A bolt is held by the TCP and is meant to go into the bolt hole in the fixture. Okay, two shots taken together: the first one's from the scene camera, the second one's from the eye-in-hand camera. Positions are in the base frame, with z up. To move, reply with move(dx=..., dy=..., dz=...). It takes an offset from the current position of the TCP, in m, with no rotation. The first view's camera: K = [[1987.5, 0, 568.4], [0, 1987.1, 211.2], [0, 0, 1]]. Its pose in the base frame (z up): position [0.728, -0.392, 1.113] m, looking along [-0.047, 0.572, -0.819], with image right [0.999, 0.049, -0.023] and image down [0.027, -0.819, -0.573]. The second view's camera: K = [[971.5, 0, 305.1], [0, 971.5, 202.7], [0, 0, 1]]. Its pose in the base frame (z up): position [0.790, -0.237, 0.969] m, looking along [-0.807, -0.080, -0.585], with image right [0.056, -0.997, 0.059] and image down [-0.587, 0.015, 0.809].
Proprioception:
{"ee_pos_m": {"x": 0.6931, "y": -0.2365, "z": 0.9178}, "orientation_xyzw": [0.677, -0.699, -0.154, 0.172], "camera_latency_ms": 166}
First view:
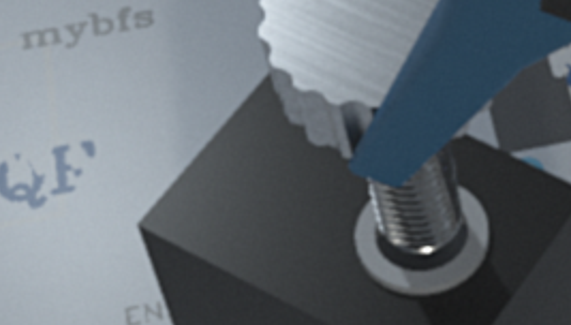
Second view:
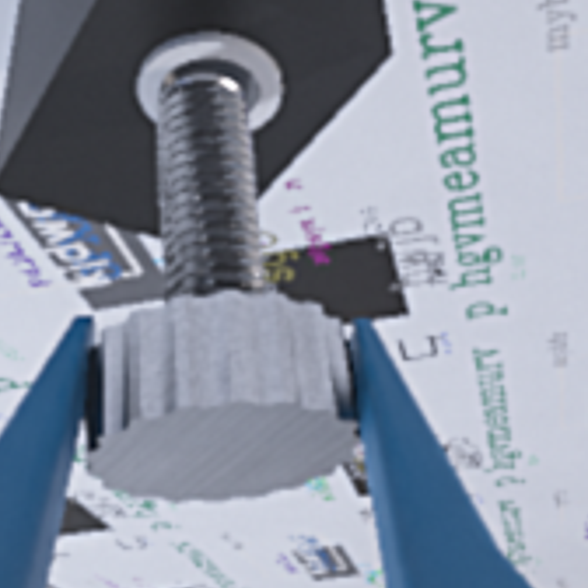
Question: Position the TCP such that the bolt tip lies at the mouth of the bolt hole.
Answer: move(dx=0.0000, dy=-0.0011, dz=-0.0017)
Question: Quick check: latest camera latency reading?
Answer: 166 ms
